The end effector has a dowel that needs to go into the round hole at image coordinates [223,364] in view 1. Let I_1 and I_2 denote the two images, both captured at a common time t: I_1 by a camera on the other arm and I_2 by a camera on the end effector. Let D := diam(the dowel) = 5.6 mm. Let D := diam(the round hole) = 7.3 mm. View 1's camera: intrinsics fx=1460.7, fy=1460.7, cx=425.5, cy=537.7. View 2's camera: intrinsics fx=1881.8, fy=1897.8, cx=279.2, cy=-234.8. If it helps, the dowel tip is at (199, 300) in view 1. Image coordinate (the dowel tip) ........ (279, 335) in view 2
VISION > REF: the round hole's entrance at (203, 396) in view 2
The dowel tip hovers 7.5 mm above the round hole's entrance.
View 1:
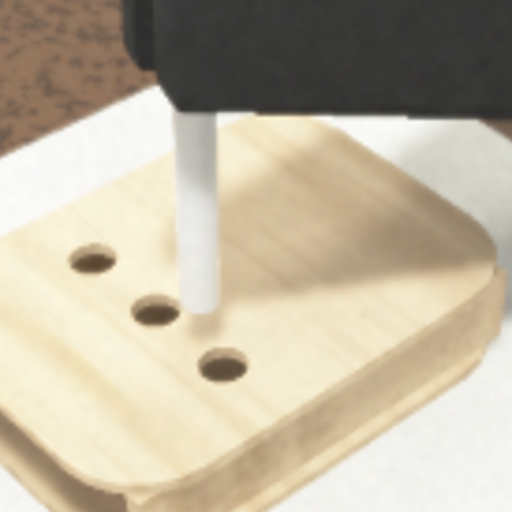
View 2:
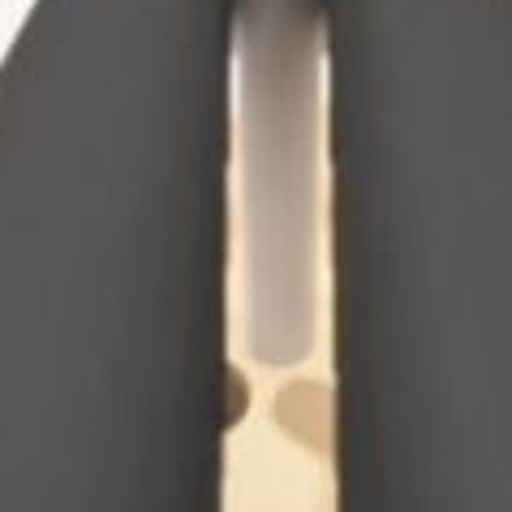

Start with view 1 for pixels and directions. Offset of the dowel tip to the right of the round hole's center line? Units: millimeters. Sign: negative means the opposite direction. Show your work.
Lower end at (199, 300), round hole at (223, 364)
Gap along the axis ≈ 7.5 mm
Pushed straight in, it lands at (203, 340)
Its miss has a component of 17.0 px left
Scale that way ≈ 7.12 px/mm
Offset = 17.0 / 7.12 = 2.4 mm
Final answer: -2.4
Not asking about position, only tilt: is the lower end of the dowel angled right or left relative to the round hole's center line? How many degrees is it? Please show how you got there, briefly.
Lower end at (199, 300)
20 mm back along its center line: (196, 179)
If it were straight, that would be at (187, 182)
The difference has a component of 8.9 px right
At about 7.87 px/mm, that's 8.9 / 7.87 = 1.1 mm
Its tail end leans asin(1.1 / 20) = 3° that way, so its lower end points left
Final answer: Left, 3 degrees
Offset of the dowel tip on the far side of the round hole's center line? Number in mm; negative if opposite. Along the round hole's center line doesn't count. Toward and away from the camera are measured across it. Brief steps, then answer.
View 1: lower end at (199, 300), round hole at (223, 364)
View 2: lower end at (279, 335), round hole at (203, 396)
Let g be the gap along the axis, d the offset away from view 1's camera, and s the offset to the right in view 1
s ≈ -2.4 mm
In view 1 it looks 9.0 mm out along the axis: 0.72 g + 0.69 d + 0.01 s = 9.0
In view 2 it looks 3.9 mm out along the axis: 0.57 g - 0.39 d - 0.72 s = 3.9
Solving: g = 7.4 mm, d = 5.3 mm
Final answer: 5.3
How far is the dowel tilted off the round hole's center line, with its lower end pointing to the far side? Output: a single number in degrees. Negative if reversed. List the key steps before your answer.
Lower end at (199, 300)
20 mm back along its center line: (196, 179)
If it were straight, that would be at (187, 182)
The difference has a component of 2.6 px to the far side
At about 4.81 px/mm, that's 2.6 / 4.81 = 0.5 mm
Its tail end leans asin(0.5 / 20) = 1° that way, so its lower end points to the near side
Final answer: -1
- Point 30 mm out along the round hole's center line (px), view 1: (207, 190)
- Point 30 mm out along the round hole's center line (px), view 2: (192, 124)
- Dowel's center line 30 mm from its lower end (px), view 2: (279, 66)
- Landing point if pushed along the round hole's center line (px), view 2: (279, 395)
